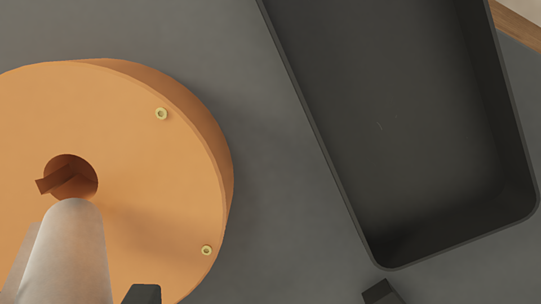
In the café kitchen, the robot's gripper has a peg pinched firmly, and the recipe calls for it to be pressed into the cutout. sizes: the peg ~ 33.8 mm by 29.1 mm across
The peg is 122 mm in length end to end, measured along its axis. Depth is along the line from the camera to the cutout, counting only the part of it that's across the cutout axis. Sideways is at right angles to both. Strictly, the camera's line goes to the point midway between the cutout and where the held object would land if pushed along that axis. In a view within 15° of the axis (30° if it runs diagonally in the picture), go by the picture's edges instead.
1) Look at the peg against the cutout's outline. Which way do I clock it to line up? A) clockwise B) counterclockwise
B
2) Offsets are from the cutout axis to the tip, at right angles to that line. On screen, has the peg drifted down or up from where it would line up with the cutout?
Down
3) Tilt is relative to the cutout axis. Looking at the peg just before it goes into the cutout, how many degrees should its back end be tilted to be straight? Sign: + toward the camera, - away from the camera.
-25°
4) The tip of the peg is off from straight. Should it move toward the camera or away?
toward
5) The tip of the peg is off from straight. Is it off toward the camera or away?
away
